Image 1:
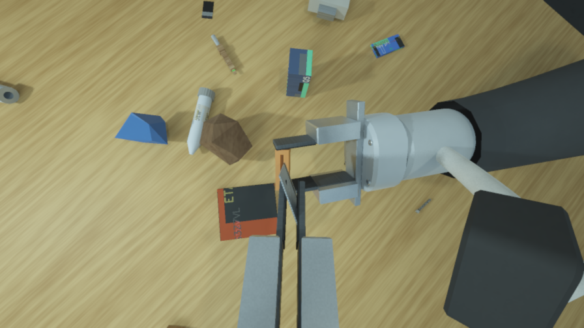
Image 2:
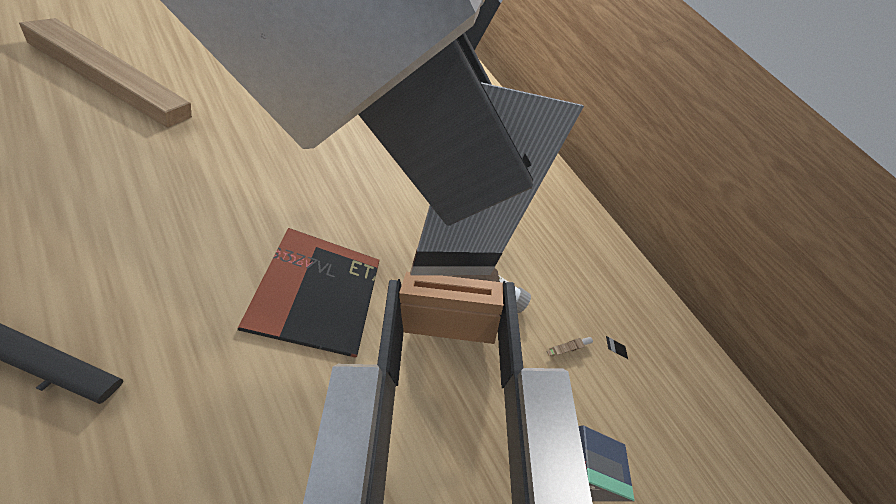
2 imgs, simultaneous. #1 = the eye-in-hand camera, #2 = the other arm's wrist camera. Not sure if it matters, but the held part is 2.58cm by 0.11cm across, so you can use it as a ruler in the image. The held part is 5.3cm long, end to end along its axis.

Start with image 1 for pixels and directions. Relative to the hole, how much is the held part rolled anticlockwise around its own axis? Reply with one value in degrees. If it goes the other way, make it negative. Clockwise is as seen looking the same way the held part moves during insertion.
+21

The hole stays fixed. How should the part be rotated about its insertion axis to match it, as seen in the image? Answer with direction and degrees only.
clockwise 21 degrees

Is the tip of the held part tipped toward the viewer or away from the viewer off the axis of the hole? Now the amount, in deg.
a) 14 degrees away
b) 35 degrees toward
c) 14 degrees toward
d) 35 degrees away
a

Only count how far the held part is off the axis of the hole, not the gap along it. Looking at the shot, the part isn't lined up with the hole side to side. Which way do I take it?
Left

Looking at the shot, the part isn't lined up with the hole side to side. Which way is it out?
Right

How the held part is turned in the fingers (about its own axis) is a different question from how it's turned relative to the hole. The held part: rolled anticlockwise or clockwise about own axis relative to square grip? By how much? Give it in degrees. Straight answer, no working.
21 degrees anticlockwise
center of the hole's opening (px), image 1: (281,171)
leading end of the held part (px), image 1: (290,178)
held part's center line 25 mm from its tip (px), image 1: (289,186)
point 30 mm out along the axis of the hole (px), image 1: (277,188)
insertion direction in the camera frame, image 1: [0.05, -0.36, 0.93]
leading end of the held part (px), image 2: (451,273)
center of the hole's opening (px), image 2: (452,287)
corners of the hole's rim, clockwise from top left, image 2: (415,280), (491,289), (491,294), (413,285)
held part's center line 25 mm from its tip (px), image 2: (479,210)
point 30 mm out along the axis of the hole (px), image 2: (456,216)
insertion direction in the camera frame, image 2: [-0.03, 0.76, 0.65]
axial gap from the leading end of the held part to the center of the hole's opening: 14.2 mm
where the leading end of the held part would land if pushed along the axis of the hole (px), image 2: (450,304)
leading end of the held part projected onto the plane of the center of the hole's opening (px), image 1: (291,171)
